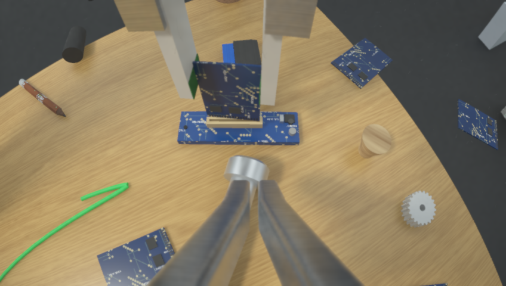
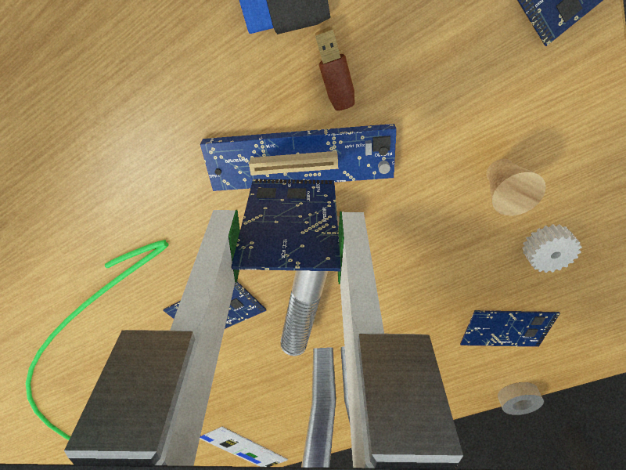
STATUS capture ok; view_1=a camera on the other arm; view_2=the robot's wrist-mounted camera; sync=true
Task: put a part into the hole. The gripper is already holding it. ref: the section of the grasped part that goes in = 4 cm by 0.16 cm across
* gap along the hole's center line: 9 mm
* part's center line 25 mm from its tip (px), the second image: (291, 209)
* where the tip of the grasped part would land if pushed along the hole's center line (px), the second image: (294, 171)
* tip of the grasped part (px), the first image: (233, 117)
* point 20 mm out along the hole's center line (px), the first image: (232, 107)
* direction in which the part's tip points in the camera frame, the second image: [0.00, -0.62, 0.79]
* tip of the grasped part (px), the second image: (293, 180)
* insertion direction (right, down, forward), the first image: [-0.01, 0.41, 0.91]
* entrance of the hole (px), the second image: (293, 166)
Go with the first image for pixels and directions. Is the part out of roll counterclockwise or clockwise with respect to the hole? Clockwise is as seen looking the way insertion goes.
clockwise
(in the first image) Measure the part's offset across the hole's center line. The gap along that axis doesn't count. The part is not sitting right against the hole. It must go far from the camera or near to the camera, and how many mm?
Far from the camera, by 3 mm.
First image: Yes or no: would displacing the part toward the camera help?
No
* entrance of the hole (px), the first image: (234, 120)
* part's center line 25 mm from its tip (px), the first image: (231, 100)
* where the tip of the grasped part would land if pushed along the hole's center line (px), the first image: (234, 123)
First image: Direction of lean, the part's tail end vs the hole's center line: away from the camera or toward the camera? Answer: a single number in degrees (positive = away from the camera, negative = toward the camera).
0
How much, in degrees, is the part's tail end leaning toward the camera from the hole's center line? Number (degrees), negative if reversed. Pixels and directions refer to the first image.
0
